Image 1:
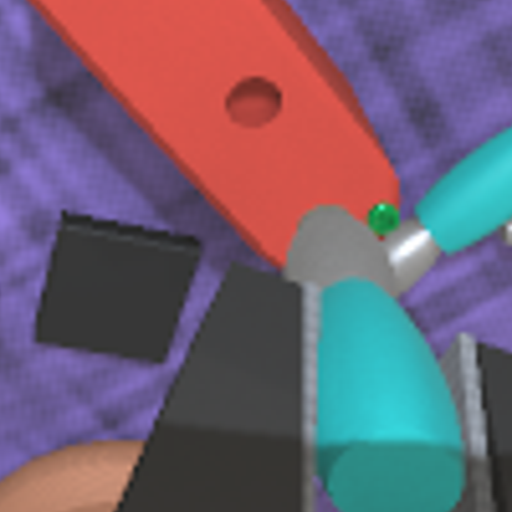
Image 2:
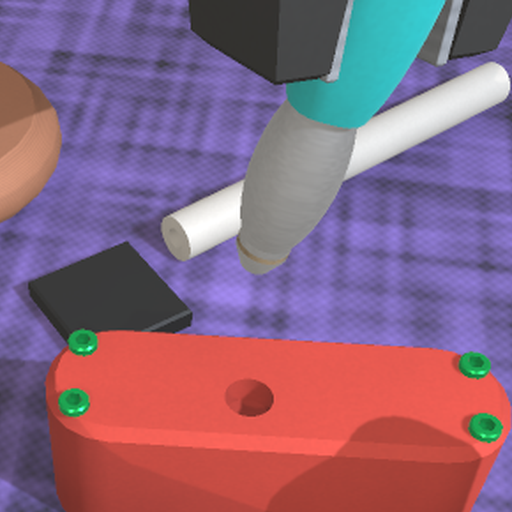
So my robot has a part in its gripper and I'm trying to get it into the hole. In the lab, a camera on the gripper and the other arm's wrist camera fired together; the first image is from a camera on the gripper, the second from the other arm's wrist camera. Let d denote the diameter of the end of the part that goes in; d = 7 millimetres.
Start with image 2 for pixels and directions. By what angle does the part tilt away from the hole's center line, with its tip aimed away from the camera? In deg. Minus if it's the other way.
1
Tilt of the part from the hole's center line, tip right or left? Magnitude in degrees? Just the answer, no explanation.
left, 13 degrees
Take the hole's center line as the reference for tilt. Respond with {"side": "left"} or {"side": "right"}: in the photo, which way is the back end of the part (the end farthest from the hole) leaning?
{"side": "right"}
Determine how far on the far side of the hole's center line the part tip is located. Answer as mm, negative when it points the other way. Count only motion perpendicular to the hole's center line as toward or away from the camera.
-3.1
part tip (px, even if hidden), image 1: (324, 223)
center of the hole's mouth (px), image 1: (254, 102)
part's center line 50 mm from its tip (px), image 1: (391, 469)
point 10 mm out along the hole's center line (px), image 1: (265, 138)
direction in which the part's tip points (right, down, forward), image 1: [-0.15, -0.27, 0.95]
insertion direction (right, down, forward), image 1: [-0.24, -0.45, 0.86]
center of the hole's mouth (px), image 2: (249, 397)
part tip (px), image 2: (255, 262)
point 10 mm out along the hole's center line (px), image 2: (255, 355)
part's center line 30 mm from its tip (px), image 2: (341, 69)
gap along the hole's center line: 31.2 mm
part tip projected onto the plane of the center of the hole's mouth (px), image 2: (236, 411)
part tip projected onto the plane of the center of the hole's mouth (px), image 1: (279, 100)
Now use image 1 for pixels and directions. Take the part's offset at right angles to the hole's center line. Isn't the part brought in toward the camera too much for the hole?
No
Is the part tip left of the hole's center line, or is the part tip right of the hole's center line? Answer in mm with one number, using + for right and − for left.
3.4
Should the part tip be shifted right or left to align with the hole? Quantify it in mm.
left, 3.4 mm
